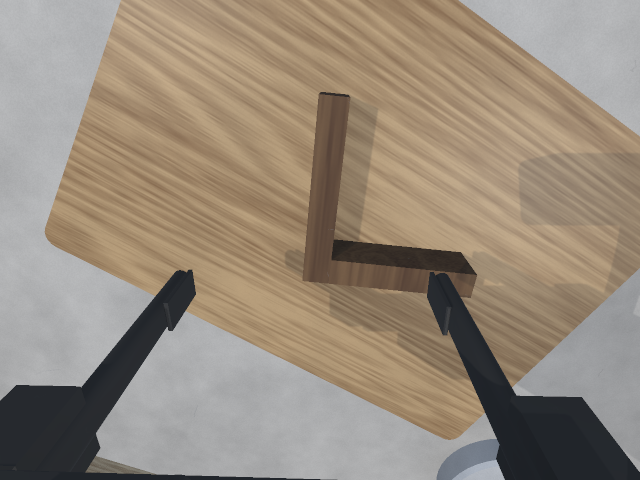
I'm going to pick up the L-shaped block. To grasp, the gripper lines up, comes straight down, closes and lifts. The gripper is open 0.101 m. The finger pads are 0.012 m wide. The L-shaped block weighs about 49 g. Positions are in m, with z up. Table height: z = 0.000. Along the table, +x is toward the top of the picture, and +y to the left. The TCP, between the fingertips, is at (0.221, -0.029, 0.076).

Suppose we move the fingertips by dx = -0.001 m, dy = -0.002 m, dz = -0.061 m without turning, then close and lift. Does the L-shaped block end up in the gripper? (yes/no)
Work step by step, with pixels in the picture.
Open fingertips: (233, 232) and (407, 233)
Their height above the table: 0.015 m
Way in: clear.
The fingers overlap it by 0.015 m from their tips.
Width at the pads: 0.015 m
Once gripped, the pads press on it head-on.
Weight: about 49 g
Center of mass: (358, 226), 0.023 m horizontally from the middle of where it's gripped
The pads can hold that.
Answer: yes

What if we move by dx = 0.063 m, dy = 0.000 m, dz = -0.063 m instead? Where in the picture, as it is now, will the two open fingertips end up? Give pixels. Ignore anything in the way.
(219, 117) and (414, 116)

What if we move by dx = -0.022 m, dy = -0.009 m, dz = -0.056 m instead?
(246, 267) and (418, 269)
